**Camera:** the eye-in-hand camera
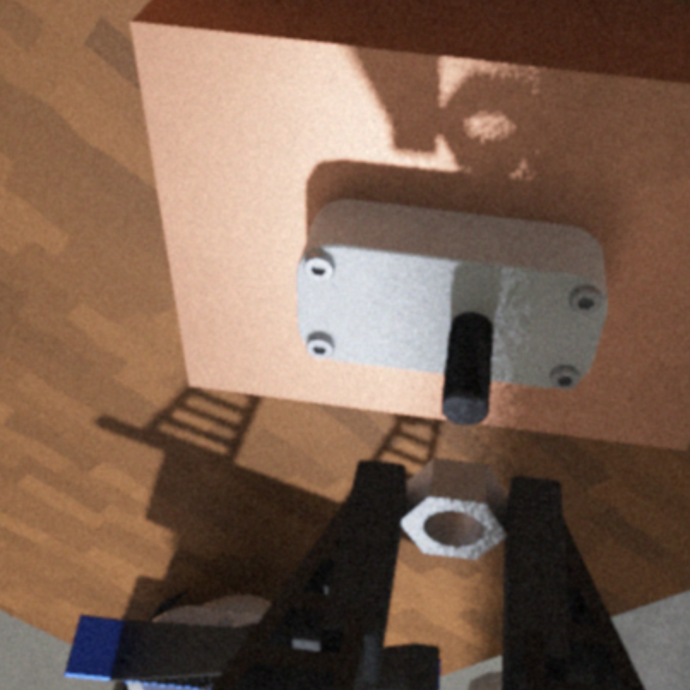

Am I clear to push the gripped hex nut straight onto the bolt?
Yes. It's lined up and straight, so push it straight on.

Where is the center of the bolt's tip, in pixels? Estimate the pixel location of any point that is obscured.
x=464, y=410

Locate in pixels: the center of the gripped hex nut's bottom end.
x=457, y=488

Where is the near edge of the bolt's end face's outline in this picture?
x=466, y=394

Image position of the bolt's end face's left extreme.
x=440, y=408

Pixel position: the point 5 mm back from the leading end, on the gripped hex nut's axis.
x=454, y=512

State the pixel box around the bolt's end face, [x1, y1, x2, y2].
[440, 394, 489, 426]

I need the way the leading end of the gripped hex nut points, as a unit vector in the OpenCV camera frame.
[0.11, -0.60, 0.79]

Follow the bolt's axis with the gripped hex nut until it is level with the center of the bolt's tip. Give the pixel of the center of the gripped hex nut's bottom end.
x=463, y=410
